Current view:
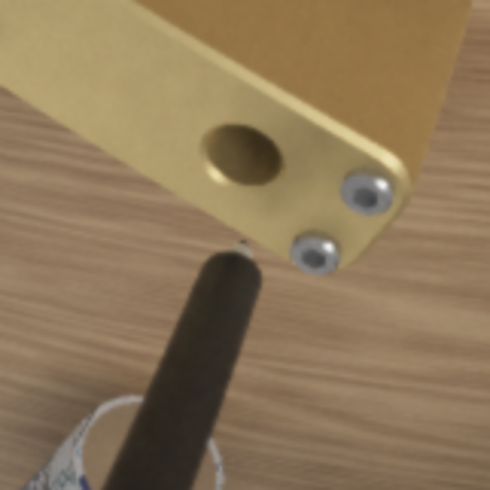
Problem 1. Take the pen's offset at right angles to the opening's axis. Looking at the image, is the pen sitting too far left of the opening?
No
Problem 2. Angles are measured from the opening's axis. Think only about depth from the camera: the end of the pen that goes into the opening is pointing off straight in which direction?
Away from the camera
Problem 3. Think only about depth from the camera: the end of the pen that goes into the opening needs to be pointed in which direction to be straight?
Toward the camera
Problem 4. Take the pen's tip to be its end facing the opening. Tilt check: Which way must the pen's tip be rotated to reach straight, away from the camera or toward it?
The tip must be rotated 19° toward the camera.
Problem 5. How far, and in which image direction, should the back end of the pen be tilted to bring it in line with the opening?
3° to the left
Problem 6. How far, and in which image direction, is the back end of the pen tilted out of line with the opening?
3° to the right
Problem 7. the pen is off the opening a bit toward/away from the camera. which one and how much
away, 10.5 mm
